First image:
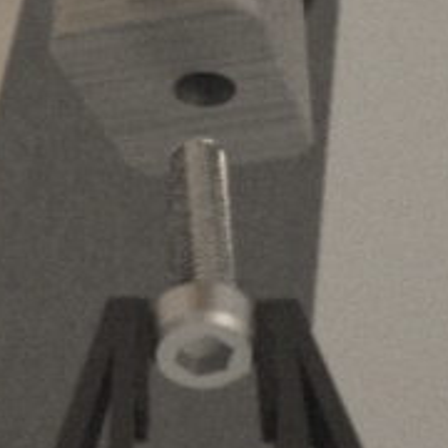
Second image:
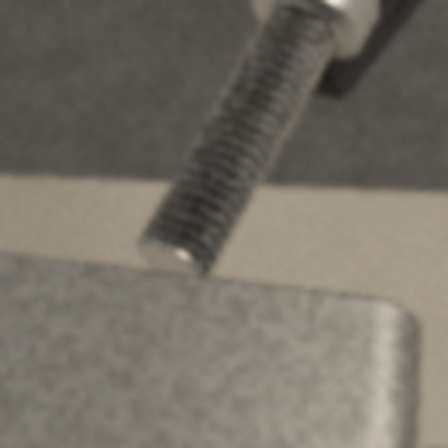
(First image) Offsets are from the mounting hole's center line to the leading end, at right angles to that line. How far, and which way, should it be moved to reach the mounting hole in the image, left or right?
1.0 mm right
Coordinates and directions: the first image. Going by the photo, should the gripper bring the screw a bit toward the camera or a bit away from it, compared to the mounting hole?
A bit toward the camera, 5.1 mm.
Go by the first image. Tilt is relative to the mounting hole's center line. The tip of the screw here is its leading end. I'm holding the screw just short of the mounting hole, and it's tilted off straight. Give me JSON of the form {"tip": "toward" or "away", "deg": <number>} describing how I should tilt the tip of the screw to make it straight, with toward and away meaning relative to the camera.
{"tip": "toward", "deg": 21}
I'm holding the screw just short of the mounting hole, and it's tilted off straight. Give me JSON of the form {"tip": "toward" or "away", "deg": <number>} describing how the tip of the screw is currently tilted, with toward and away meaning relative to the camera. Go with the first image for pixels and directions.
{"tip": "away", "deg": 21}
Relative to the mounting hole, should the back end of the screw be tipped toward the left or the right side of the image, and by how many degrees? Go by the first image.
Toward the left side, 2 degrees
